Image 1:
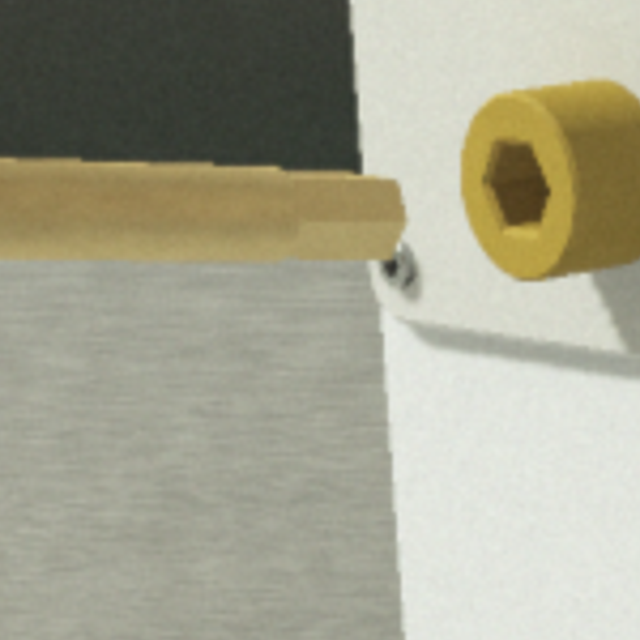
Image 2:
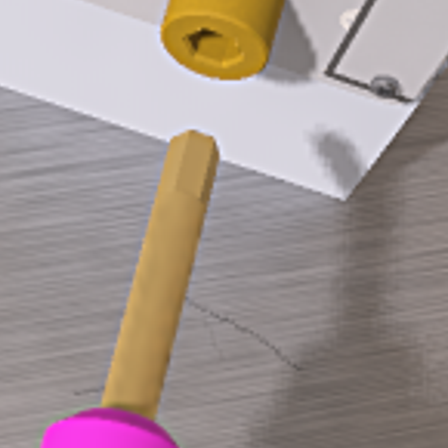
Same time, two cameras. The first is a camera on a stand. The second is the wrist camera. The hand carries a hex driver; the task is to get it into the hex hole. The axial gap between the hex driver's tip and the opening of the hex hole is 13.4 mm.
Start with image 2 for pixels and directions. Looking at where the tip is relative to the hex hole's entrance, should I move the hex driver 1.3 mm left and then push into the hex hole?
Not yet. Tilt the hex driver's rear end 9° away from the camera, pivoting on its tip. Roll it 3° counterclockwise, as seen from its rear end. Then make that move, and guide it straight in.
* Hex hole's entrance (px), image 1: (515, 187)
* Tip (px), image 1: (384, 217)
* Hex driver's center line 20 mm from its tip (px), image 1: (154, 212)
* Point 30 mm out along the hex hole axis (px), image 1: (183, 243)
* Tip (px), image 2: (196, 144)
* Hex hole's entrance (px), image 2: (213, 48)
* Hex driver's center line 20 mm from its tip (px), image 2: (163, 274)
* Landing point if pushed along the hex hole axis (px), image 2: (222, 53)
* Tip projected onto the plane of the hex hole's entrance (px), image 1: (526, 193)
